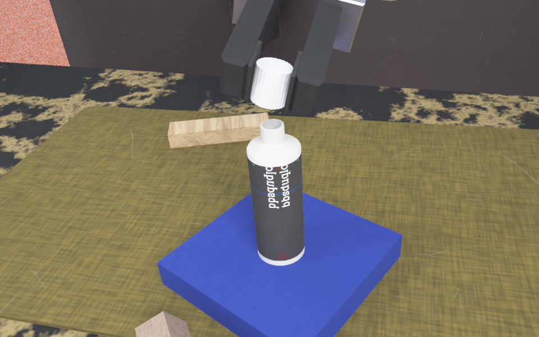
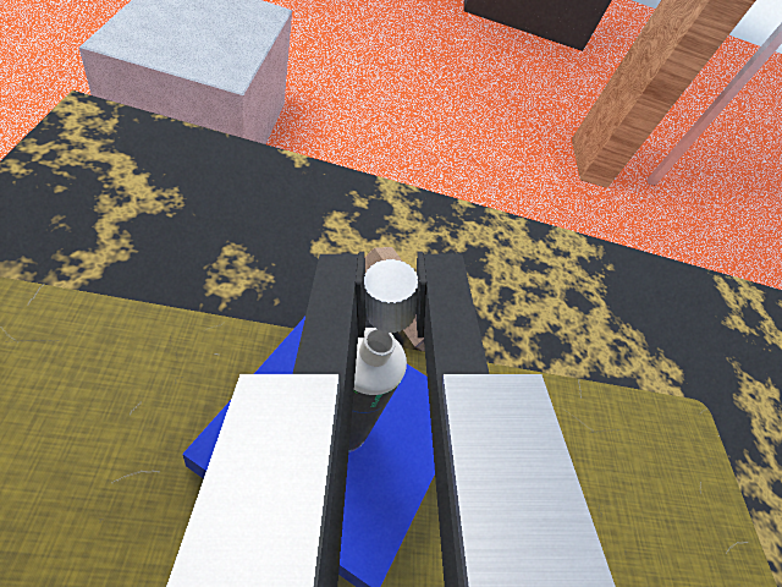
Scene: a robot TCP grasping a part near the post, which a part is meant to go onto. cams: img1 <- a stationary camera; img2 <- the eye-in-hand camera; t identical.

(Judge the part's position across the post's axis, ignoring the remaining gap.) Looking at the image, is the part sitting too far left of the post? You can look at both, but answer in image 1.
Yes
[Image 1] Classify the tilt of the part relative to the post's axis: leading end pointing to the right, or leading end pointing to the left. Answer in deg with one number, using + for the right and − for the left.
-14
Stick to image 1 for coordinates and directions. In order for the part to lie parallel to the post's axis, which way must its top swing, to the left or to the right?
Left
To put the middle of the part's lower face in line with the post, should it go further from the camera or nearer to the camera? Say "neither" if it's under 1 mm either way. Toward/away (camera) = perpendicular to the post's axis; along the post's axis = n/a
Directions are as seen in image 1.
Further
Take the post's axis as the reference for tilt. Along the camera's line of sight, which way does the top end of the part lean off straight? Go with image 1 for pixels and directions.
Toward the camera
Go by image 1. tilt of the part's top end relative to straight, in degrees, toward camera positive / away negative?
+3°
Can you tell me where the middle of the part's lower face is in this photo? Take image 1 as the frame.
(268, 100)
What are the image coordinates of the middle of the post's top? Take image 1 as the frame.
(272, 124)
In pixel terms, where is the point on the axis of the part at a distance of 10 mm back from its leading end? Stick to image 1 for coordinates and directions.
(271, 82)
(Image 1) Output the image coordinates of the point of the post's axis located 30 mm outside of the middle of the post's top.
(268, 71)
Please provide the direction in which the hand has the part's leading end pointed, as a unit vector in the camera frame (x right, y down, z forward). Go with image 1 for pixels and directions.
[-0.19, 0.79, 0.58]
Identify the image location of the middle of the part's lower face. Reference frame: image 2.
(390, 311)
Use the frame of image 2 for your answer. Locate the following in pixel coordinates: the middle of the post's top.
(379, 341)
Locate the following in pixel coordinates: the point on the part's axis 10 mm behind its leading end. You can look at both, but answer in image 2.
(390, 295)
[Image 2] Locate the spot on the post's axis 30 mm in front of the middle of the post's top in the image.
(400, 296)
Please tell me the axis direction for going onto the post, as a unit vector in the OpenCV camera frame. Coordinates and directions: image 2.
[-0.25, 0.58, 0.77]
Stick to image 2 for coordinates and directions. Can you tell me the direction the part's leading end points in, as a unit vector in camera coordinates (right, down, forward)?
[0.00, 0.59, 0.81]
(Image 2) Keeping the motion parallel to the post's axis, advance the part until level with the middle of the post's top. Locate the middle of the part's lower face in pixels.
(381, 333)
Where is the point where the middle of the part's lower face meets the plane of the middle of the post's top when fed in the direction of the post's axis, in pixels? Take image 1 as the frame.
(270, 127)
